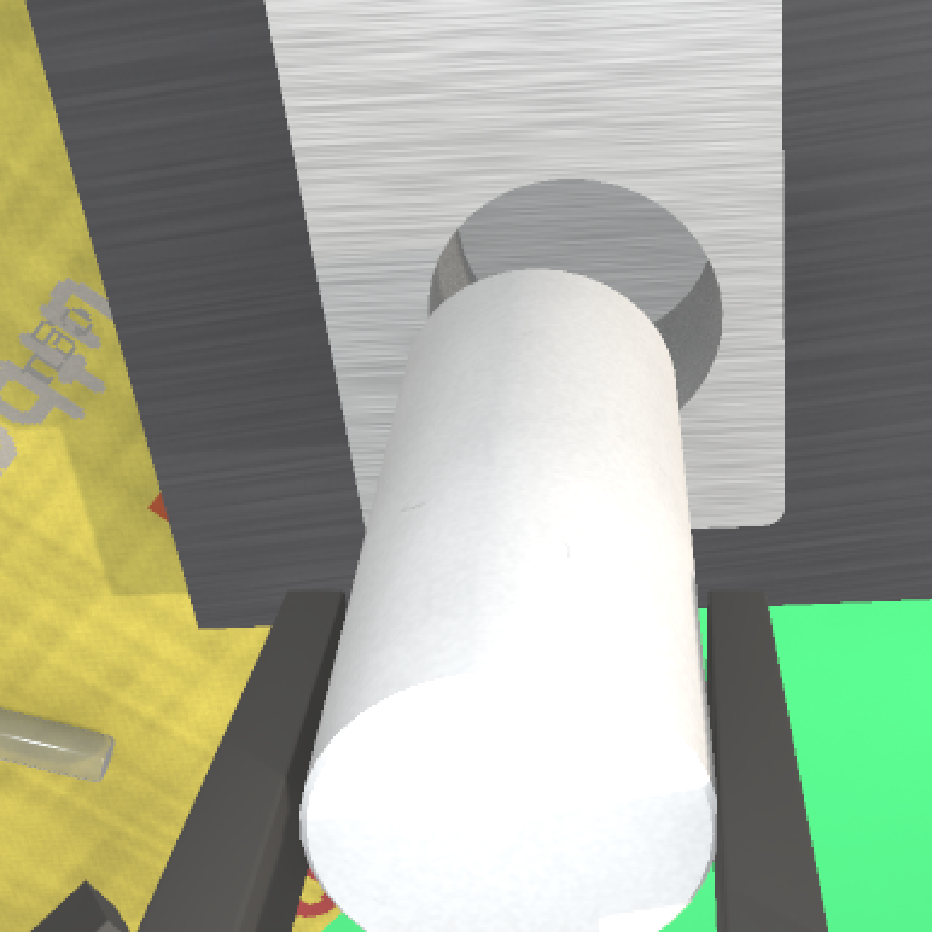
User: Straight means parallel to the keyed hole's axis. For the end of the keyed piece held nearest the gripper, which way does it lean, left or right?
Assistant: right
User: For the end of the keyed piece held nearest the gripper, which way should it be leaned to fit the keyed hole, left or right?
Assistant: left
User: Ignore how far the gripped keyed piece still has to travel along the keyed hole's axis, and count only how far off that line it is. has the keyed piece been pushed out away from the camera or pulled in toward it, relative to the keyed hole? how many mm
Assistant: pushed out away from the camera, 5 mm
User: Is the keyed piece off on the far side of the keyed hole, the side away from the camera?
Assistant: Yes
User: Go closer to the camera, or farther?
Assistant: Closer.
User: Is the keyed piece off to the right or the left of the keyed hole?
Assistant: It's off to the left.
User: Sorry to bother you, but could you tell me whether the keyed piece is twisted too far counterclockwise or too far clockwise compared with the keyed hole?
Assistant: Clockwise
